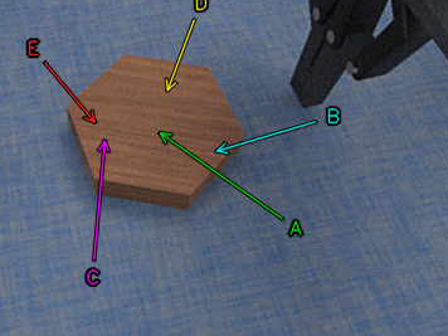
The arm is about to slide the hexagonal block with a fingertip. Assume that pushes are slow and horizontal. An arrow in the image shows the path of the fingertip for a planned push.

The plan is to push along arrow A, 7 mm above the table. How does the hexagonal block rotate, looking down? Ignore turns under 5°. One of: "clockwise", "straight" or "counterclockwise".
straight
